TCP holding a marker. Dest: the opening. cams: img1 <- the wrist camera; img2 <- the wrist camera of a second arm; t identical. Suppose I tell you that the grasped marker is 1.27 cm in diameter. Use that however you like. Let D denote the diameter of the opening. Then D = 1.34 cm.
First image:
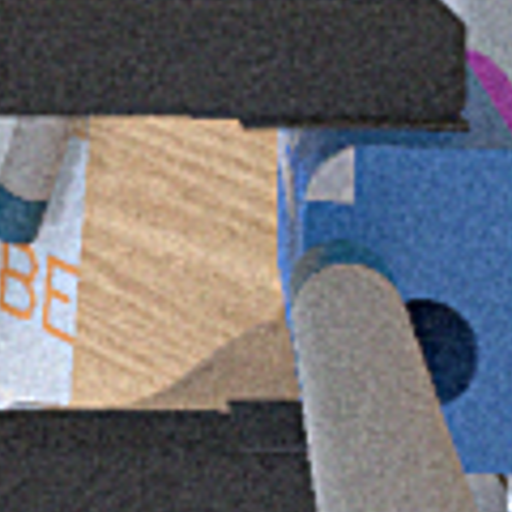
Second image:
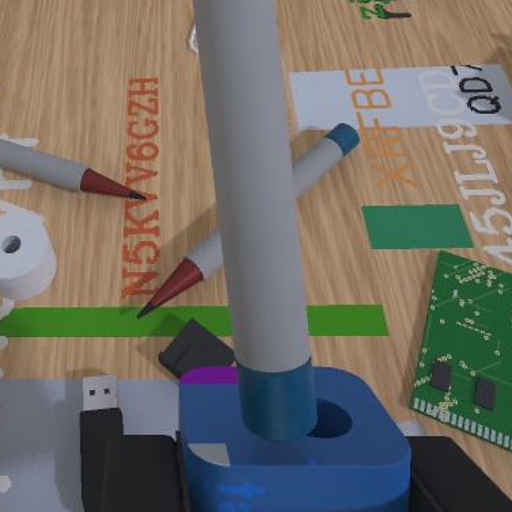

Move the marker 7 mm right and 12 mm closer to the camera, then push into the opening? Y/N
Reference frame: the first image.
No. That move goes the wrong way. Swing the marker's tail end 7° farther from the camera, pivoting on its leading end. Shift the marker 7 mm right and 12 mm farther from the camera. Then guide it straight in.
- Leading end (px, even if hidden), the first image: [341, 292]
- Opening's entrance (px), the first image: [423, 353]
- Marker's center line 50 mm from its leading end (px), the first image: [376, 432]
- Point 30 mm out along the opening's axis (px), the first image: [463, 472]
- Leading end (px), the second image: [279, 421]
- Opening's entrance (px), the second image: [314, 416]
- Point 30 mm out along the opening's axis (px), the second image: [318, 261]
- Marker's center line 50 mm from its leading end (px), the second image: [248, 137]
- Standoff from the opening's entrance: 5 mm
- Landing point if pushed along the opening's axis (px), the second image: [279, 450]
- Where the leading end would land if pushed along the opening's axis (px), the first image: [337, 275]
